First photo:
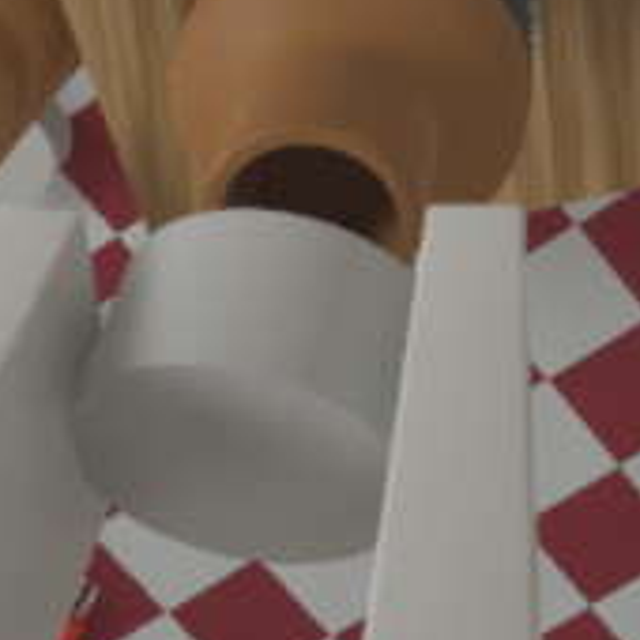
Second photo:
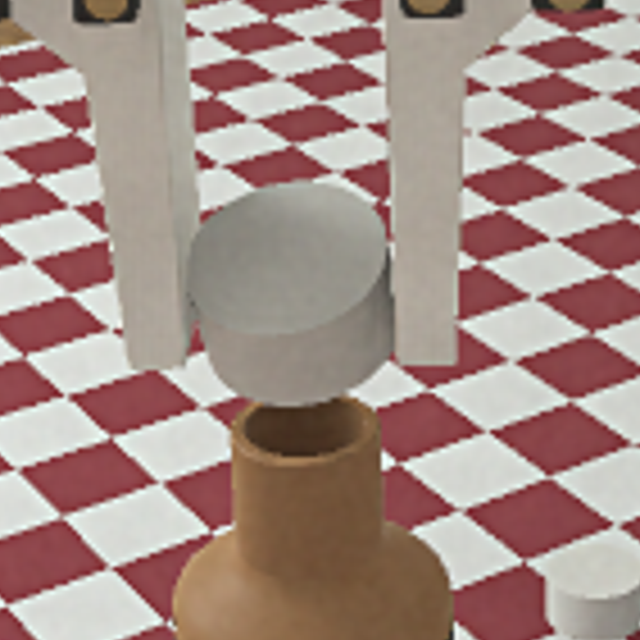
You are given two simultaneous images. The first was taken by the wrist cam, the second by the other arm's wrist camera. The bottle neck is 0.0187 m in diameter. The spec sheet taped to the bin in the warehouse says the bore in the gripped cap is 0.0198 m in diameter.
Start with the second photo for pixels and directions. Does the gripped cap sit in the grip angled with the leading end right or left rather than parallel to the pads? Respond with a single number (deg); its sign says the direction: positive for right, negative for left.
+6
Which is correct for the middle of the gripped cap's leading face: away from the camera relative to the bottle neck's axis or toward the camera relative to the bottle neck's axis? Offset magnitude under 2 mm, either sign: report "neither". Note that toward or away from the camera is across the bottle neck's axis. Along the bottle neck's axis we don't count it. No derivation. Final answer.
neither
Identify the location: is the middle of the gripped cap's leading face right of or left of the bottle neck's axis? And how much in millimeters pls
Right, 0.5 mm
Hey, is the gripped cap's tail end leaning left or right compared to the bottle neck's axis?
Left
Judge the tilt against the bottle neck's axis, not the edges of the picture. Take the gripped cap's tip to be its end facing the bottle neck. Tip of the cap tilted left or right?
Right
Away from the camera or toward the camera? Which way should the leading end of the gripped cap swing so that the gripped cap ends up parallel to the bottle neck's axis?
Toward
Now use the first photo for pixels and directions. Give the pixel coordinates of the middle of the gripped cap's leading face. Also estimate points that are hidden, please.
(285, 313)
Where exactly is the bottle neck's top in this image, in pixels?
(308, 226)
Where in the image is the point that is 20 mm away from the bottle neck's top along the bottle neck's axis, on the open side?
(261, 372)
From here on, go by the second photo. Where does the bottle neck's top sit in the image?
(304, 425)
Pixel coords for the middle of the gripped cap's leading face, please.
(304, 328)
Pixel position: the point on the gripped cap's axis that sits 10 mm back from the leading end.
(289, 272)
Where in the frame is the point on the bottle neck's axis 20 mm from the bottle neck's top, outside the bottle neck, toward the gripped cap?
(297, 277)
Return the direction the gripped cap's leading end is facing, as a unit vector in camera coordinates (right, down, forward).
[0.16, 0.75, 0.64]
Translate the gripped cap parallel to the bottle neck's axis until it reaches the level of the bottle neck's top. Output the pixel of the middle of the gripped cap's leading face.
(308, 424)
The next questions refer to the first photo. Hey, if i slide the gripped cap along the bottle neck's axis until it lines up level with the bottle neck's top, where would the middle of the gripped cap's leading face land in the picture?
(313, 224)
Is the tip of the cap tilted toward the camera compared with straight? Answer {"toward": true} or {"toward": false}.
{"toward": true}
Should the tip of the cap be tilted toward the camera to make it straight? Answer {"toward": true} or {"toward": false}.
{"toward": false}
